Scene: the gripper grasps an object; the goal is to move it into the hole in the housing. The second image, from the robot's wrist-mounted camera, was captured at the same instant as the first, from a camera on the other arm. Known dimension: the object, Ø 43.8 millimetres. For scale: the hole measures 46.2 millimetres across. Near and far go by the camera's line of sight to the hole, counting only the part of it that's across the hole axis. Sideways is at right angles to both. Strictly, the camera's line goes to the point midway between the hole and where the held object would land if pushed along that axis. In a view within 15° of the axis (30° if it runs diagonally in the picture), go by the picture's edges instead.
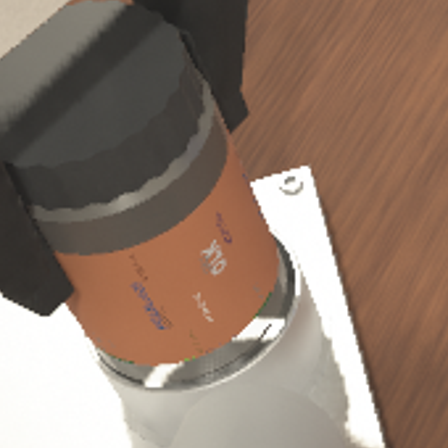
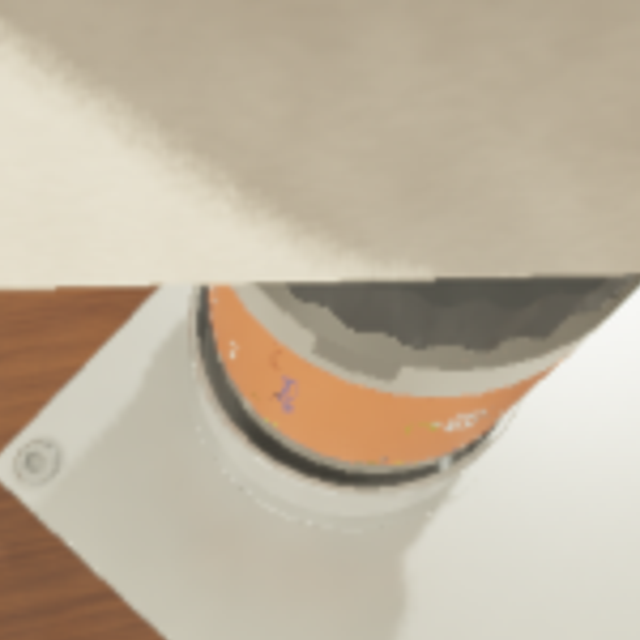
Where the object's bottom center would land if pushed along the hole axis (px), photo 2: (370, 317)
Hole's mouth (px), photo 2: (362, 320)
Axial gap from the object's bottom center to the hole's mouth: 0.2 mm
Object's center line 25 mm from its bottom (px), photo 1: (154, 235)
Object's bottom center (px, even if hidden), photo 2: (370, 316)
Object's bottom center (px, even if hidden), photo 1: (190, 301)
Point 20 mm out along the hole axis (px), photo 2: (378, 274)
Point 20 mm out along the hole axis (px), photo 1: (164, 245)
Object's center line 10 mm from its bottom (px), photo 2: (378, 295)

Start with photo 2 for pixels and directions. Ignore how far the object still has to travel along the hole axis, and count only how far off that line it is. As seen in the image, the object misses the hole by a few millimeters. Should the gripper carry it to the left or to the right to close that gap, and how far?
To the left, 0.9 mm
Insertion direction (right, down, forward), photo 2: [-0.01, 0.33, 0.94]

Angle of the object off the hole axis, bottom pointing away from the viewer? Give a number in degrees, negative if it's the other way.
0

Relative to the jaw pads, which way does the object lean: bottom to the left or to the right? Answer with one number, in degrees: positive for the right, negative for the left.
-3
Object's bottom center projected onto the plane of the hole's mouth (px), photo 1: (191, 302)
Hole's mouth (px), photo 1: (192, 297)
